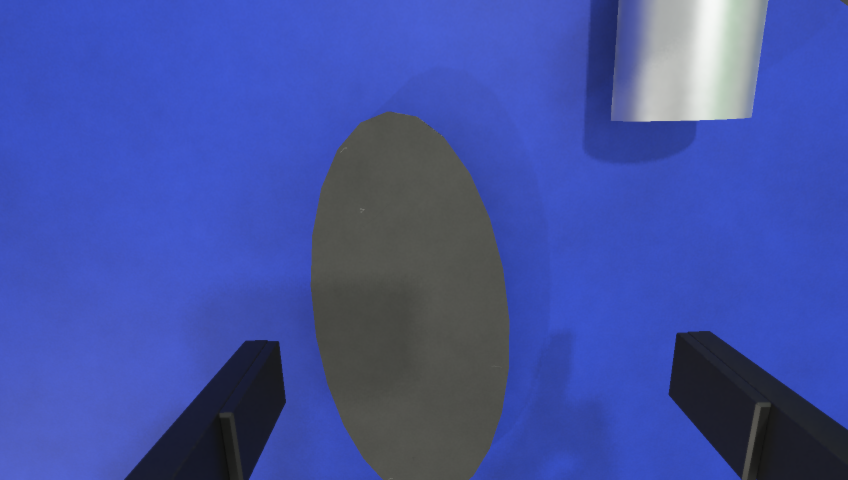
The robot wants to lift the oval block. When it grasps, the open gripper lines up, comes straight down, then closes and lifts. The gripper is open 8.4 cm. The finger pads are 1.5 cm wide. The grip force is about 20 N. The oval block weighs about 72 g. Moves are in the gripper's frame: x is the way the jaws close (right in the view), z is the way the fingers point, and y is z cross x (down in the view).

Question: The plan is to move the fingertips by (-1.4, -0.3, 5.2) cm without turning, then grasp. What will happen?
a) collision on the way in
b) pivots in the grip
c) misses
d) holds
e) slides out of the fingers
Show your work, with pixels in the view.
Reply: Open fingertips: (284, 277) and (545, 271)
Their height above the table: 0.7 cm
Way in: clear.
The fingers overlap it by 0.5 cm from their tips.
Width at the pads: 6.0 cm
Once gripped, the pads press on it head-on.
Weight: about 72 g
Center of mass: (412, 320), 1.7 cm horizontally from the middle of where it's gripped
The pads can hold that.
Answer: d
